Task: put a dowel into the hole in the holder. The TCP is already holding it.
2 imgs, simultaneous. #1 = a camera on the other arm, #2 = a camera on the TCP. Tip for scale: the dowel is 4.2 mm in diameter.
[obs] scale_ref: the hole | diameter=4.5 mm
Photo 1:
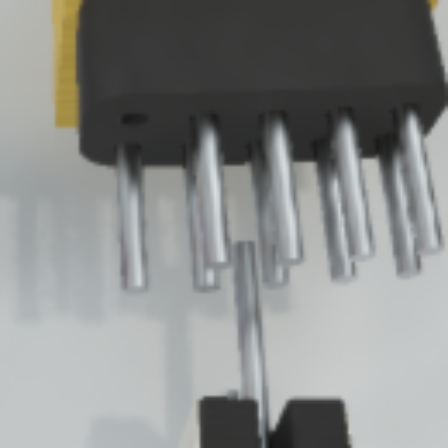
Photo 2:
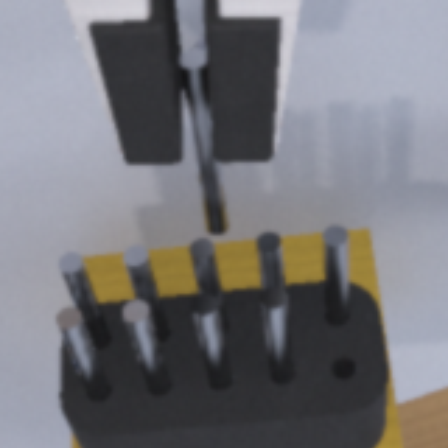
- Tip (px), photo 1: x=243, y=245
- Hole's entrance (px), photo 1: x=133, y=119
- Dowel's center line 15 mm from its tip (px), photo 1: x=250, y=329
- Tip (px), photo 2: x=217, y=226
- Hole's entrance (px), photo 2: x=343, y=368
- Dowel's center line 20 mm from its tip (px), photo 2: x=207, y=154
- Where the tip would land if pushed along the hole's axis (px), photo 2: x=224, y=267
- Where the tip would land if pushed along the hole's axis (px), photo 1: x=235, y=176
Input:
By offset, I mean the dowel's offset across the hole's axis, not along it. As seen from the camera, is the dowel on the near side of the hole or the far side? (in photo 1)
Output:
far
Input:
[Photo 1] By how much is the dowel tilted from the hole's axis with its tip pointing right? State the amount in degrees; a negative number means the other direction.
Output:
1.0
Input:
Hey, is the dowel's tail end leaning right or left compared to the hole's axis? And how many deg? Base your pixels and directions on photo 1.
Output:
1.0° left
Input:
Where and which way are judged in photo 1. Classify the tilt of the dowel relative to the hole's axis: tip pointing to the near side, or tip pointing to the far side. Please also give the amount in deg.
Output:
1.8° to the far side
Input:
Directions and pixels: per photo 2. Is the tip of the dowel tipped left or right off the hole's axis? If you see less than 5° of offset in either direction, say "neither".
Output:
neither
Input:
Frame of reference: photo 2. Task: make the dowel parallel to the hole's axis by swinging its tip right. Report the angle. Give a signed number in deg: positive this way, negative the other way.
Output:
1.2
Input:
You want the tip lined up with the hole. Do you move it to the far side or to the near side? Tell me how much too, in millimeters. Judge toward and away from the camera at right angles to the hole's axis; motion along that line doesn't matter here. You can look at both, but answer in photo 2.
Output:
24.1 mm to the near side
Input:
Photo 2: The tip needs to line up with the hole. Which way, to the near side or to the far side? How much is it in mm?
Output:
24.1 mm to the near side
